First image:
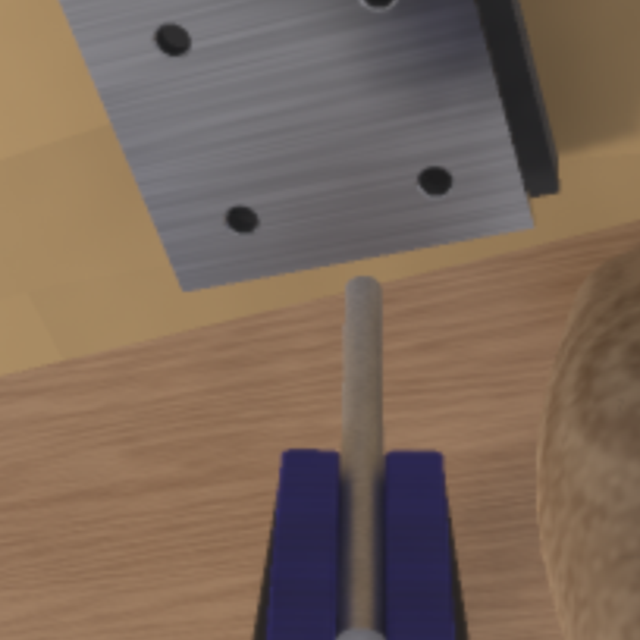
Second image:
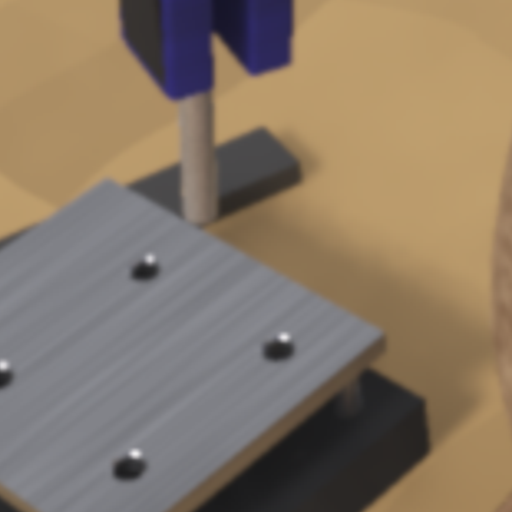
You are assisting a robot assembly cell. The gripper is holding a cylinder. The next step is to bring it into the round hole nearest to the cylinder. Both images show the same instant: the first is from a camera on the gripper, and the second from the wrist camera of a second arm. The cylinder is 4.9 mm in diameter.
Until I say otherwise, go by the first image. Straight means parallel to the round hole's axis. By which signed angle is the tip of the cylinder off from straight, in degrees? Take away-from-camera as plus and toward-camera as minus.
-6°
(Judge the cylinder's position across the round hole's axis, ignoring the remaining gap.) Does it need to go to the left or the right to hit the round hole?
right
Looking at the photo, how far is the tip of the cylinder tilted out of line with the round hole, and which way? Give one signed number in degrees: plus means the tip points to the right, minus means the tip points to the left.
-7°
